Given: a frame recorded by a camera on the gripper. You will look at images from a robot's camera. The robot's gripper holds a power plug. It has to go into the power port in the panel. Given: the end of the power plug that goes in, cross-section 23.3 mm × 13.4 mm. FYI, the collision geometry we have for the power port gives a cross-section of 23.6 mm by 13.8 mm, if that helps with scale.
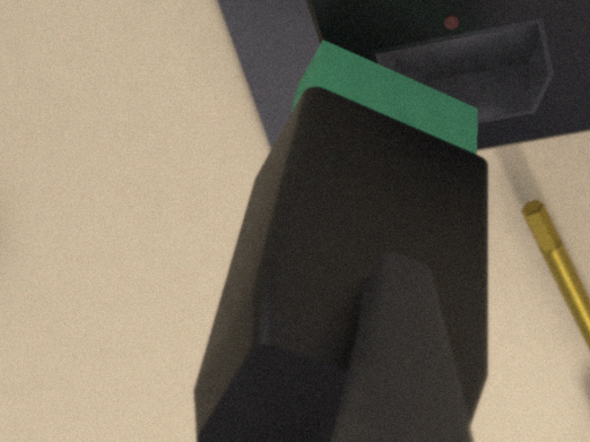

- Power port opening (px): [466, 79]
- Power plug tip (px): [380, 109]
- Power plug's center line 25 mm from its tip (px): [362, 232]
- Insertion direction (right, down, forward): [0.00, -0.45, 0.89]
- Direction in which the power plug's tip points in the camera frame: [0.00, -0.50, 0.87]
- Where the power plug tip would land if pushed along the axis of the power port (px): [384, 80]
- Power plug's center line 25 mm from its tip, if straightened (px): [362, 223]
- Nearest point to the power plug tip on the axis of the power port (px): [465, 108]

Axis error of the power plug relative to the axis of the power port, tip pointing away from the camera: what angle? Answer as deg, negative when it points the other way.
-3.1

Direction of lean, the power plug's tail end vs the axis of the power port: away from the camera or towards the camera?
Away

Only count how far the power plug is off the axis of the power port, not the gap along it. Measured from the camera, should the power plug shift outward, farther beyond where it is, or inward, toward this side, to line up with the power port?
Inward

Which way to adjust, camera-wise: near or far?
Near.

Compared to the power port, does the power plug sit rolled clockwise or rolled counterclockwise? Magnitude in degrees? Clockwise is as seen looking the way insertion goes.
40.5° clockwise

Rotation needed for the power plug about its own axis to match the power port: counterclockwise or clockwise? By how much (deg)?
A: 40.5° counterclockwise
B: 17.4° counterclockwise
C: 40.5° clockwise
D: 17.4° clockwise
A
